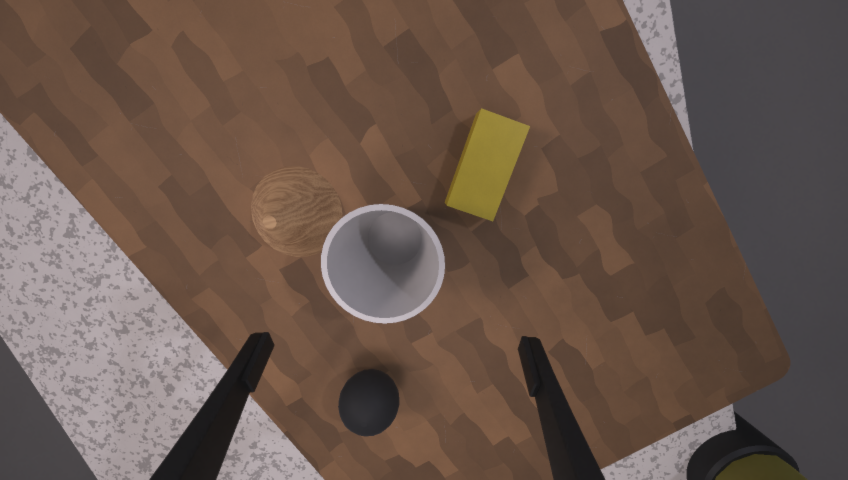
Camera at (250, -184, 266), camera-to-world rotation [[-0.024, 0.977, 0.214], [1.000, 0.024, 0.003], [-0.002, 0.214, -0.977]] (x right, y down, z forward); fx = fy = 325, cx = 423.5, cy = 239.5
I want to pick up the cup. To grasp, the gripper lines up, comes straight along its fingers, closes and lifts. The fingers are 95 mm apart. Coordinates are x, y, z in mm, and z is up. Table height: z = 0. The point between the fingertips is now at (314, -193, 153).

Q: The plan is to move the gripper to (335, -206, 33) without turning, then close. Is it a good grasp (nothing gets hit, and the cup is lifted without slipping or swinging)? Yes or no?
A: No

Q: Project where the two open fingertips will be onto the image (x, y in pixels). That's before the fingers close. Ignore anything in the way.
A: (330, 282) and (455, 284)

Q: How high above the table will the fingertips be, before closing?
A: 33 mm

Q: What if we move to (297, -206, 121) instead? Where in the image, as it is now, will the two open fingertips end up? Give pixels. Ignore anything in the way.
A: (272, 269) and (476, 272)

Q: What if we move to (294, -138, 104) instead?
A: (419, 258) and (602, 260)

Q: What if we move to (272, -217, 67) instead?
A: (291, 202) and (446, 205)

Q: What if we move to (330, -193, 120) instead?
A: (304, 333) and (497, 336)

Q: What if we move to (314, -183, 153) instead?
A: (299, 338) and (546, 342)

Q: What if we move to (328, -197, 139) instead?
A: (281, 350) and (500, 354)

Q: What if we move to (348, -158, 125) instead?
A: (375, 373) and (568, 376)

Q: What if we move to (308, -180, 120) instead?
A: (329, 292) and (528, 295)
